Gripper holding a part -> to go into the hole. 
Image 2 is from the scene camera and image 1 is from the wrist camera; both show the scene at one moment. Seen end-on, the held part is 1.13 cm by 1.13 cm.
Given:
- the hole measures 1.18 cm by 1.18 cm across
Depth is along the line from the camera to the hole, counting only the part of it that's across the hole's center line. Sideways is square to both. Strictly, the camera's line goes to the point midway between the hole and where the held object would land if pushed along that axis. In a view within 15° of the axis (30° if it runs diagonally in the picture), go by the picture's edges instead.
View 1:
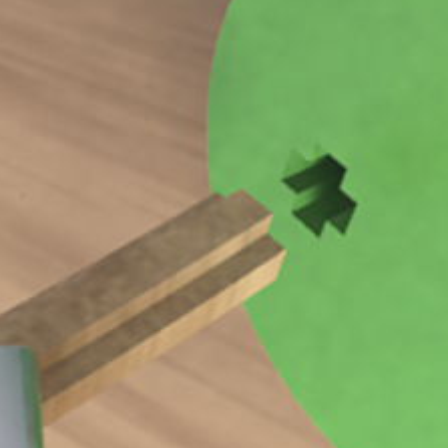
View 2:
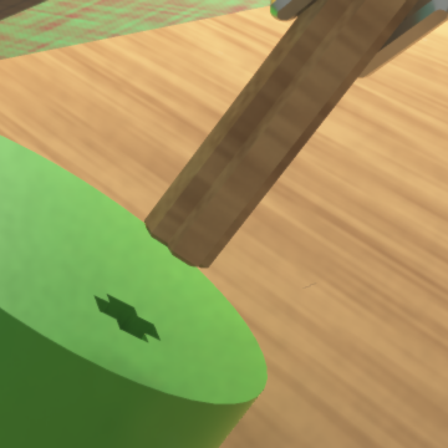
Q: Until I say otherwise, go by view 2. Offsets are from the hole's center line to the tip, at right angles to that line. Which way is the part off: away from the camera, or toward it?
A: away
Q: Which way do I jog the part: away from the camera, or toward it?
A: toward
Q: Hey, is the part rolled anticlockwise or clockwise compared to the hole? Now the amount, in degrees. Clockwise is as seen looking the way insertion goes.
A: 0°
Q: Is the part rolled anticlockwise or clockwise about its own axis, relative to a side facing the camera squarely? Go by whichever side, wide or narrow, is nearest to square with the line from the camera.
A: anticlockwise
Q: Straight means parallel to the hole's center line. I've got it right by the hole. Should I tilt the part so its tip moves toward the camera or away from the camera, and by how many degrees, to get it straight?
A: Tip away from the camera, 5°
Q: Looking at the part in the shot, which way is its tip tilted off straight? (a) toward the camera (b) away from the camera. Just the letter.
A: a
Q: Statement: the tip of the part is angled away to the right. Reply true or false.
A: false
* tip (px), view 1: (250, 232)
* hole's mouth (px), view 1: (318, 191)
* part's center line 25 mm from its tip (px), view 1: (89, 330)
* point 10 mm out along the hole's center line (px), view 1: (264, 217)
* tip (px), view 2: (173, 248)
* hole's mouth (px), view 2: (127, 317)
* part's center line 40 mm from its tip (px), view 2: (340, 31)
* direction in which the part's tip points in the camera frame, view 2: [-0.57, 0.76, 0.32]
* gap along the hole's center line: 13.3 mm
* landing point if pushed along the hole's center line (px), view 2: (126, 315)
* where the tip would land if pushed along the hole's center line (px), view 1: (323, 196)
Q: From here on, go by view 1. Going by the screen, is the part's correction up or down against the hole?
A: The correction is up on the screen.
